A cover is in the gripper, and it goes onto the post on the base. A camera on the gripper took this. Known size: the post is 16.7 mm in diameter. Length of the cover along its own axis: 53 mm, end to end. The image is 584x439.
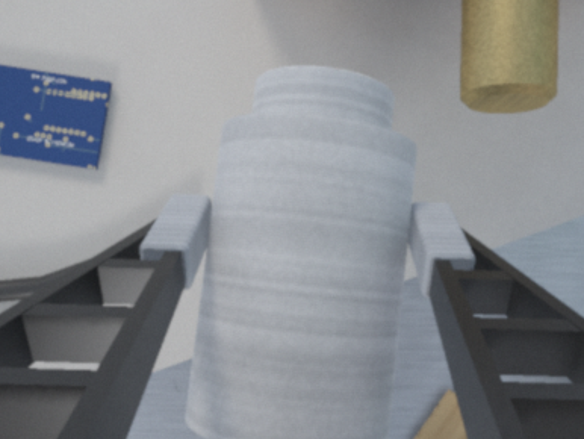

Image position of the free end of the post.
[507, 104]
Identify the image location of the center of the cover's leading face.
[325, 91]
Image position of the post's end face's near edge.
[513, 94]
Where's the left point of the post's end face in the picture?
[467, 104]
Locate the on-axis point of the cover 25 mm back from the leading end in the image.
[308, 243]
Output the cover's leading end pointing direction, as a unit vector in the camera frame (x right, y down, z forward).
[0.11, -0.99, 0.08]
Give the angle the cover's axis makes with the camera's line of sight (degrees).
72 degrees
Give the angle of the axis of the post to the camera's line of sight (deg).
76 degrees
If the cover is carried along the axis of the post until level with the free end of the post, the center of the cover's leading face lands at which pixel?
[325, 84]
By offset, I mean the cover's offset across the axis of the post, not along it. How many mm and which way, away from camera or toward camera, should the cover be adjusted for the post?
14.0 mm away from the camera.
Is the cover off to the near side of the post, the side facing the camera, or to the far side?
near
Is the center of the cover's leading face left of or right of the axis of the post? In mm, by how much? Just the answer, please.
Left, 30.8 mm
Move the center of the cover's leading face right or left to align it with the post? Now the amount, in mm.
Right, 30.8 mm
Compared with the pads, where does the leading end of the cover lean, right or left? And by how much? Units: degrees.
Right, 5 degrees
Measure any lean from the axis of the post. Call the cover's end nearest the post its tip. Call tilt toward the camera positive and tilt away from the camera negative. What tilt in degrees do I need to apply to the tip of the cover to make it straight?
+3°
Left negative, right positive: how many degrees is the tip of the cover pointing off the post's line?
4°
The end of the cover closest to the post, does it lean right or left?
It leans right.
